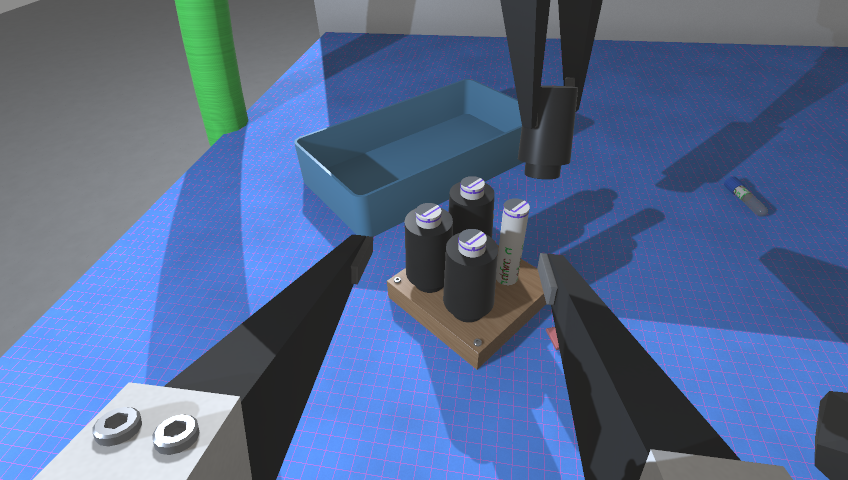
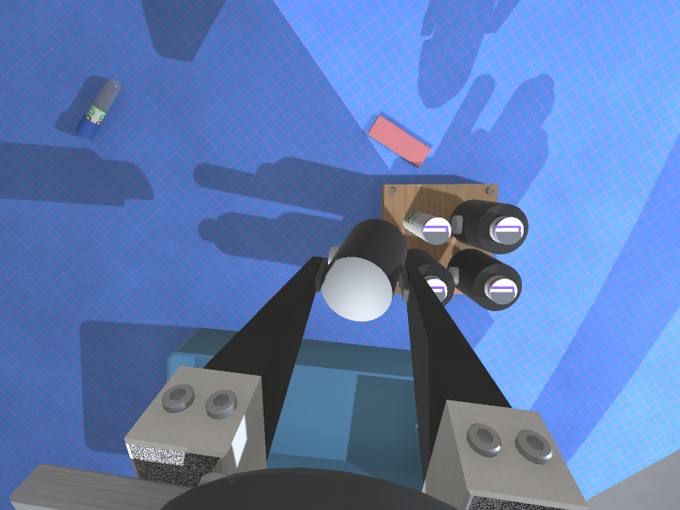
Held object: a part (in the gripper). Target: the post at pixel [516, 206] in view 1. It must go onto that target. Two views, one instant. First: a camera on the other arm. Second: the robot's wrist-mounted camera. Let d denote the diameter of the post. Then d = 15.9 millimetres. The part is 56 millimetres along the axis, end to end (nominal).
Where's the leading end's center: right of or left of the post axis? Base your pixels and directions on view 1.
right

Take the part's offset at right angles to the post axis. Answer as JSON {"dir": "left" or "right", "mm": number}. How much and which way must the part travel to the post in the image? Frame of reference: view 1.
{"dir": "left", "mm": 12}

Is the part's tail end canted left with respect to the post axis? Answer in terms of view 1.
yes

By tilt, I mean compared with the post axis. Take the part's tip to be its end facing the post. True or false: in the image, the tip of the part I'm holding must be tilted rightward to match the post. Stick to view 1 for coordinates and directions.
False

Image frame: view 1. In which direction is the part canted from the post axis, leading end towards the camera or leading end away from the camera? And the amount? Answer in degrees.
towards, 20.4°

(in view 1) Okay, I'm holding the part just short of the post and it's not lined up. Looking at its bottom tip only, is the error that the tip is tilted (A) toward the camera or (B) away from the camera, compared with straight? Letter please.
A

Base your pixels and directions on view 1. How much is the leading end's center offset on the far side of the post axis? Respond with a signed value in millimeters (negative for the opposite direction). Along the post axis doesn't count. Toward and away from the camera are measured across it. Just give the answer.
32

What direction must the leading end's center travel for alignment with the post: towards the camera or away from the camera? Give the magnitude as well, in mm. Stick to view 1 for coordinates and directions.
towards, 32 mm
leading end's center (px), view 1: [541, 175]
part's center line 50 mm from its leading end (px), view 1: [551, 96]
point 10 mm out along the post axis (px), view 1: [518, 193]
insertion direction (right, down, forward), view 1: [0.03, 0.75, 0.66]
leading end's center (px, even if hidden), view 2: [379, 241]
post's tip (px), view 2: [437, 231]
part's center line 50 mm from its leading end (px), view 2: [358, 284]
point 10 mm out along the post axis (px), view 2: [442, 233]
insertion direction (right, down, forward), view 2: [0.01, -0.19, 0.98]
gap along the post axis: 4 mm
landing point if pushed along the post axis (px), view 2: [378, 240]
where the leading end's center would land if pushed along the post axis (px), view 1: [540, 180]
